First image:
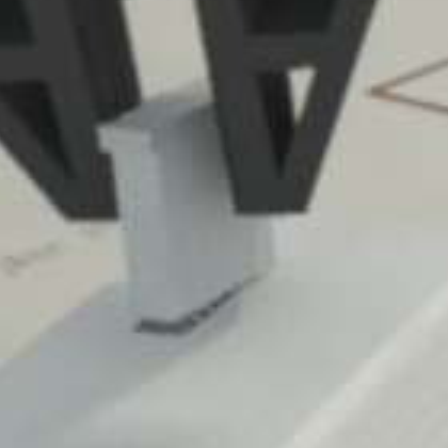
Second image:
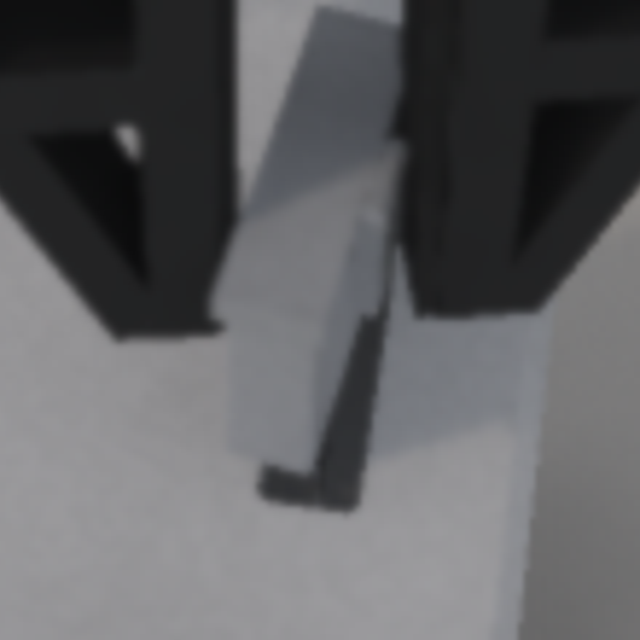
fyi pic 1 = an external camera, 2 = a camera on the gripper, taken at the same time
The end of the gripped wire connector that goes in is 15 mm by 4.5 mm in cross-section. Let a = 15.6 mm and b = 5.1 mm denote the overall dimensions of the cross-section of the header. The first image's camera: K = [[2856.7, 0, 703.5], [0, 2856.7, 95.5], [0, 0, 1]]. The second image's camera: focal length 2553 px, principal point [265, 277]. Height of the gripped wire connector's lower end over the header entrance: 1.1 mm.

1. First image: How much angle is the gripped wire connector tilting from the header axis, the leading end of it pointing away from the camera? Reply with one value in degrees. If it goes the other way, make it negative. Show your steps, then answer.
If it were straight, the gripped wire connector would be seen about 68° from end-on
It's seen about 70° from end-on
Its top leans 70 - 68 = 2° further from the camera, so its leading end points nearer to the camera
So: -2
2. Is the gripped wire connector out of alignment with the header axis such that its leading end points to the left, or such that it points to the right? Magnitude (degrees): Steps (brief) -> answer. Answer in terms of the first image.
Leading end at [206, 290]
10 mm back along its center line: [193, 176]
If it were straight, that would be at [191, 177]
The difference has a component of 1.5 px to the right
At about 12.37 px/mm, that's 1.5 / 12.37 = 0.1 mm
Its top leans asin(0.1 / 10) = 1° that way, so its leading end points to the left
So: Left, 1°
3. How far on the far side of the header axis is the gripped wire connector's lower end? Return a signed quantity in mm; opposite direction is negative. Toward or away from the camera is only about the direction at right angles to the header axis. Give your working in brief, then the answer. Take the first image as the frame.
The first image: leading end at [206, 290], header at [200, 296]
The second image: leading end at [308, 338], header at [328, 372]
Let g be the gap along the axis, d the offset away from the first image's camera, and s the offset to the right in the first image
s ≈ 0.5 mm
In the first image it looks 0.5 mm out along the axis: 0.93 g + 0.37 d = 0.5
In the second image it looks 1.6 mm out along the axis: 0.51 g - 0.78 d - 0.37 s = 1.6
Solving: g = 1.1 mm, d = -1.5 mm
So: -1.5
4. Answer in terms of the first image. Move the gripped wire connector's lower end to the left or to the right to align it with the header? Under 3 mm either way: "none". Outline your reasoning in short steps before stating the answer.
Leading end at [206, 290], header at [200, 296]
Gap along the axis ≈ 1.1 mm
Pushed straight in, it lands at [207, 302]
Its miss has a component of 6.5 px to the right
Scale that way ≈ 12.16 px/mm
Offset = 6.5 / 12.16 = 0.5 mm
So: none
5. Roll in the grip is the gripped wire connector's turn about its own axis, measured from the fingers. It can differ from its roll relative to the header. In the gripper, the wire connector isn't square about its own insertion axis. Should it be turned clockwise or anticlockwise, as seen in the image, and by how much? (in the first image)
anticlockwise, 22°
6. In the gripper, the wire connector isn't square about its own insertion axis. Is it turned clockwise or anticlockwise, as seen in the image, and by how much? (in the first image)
clockwise, 22°
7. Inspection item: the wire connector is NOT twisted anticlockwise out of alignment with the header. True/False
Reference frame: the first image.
True
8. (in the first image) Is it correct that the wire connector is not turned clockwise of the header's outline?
No
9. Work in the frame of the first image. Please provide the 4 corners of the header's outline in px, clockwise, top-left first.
[128, 331], [215, 259], [268, 263], [184, 336]
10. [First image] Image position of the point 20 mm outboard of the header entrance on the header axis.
[171, 70]
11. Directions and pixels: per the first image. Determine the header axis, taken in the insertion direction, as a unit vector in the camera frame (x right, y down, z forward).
[0.06, 0.95, 0.32]
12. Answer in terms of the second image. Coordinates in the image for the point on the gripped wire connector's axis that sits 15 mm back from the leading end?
[319, 177]
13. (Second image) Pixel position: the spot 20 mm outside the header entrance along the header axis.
[346, 141]
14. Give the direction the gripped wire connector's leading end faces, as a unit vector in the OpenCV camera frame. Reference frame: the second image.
[-0.02, 0.51, 0.86]
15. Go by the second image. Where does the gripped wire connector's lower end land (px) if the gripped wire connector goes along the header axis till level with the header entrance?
[307, 350]
